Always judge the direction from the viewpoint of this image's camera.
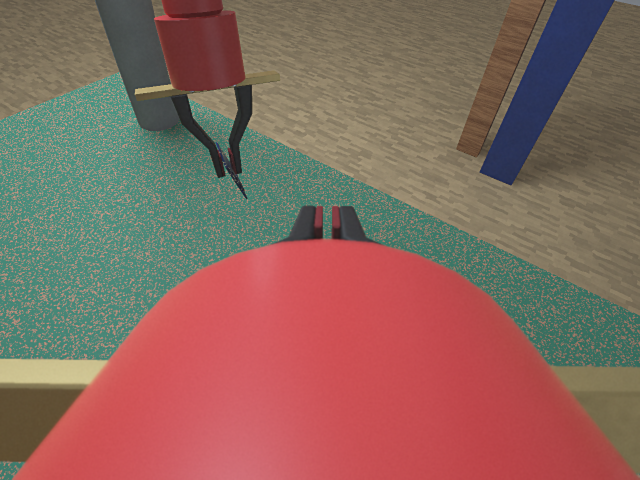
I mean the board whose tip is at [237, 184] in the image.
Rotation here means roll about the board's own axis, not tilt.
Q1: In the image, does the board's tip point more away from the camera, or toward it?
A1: toward

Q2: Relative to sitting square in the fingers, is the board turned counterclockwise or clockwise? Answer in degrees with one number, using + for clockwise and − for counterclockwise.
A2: -20
